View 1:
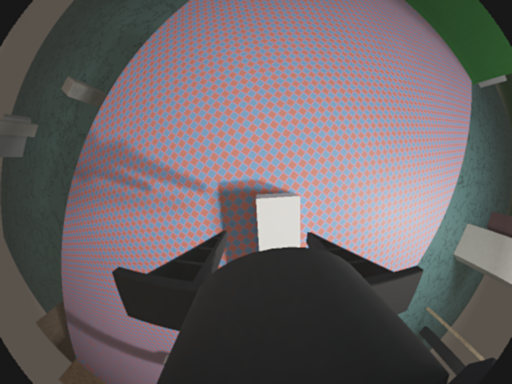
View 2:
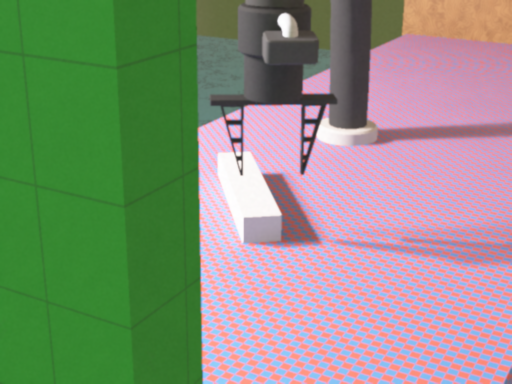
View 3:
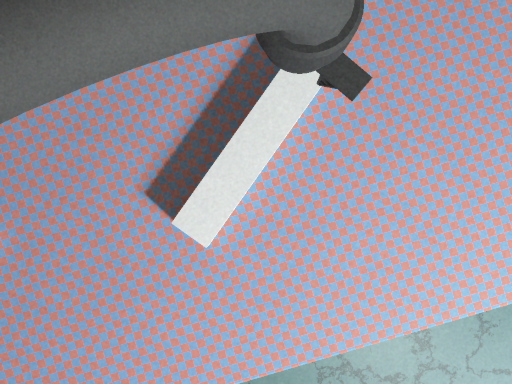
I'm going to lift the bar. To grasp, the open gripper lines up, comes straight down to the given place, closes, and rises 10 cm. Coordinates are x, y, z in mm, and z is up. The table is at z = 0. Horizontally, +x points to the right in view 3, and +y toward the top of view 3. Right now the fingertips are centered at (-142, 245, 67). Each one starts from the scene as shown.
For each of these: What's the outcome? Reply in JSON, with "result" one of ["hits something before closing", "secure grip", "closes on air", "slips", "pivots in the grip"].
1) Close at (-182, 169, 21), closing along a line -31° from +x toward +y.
{"result": "secure grip"}
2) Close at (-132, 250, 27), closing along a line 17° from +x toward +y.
{"result": "slips"}
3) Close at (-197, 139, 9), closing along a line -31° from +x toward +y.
{"result": "secure grip"}
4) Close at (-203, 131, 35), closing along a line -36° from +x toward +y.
{"result": "closes on air"}
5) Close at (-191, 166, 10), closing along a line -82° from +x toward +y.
{"result": "hits something before closing"}
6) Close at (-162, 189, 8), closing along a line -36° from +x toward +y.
{"result": "secure grip"}
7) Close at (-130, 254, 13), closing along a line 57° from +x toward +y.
{"result": "hits something before closing"}
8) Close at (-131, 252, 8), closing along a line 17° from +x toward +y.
{"result": "slips"}
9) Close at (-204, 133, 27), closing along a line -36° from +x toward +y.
{"result": "secure grip"}
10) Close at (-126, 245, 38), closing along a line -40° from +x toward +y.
{"result": "closes on air"}
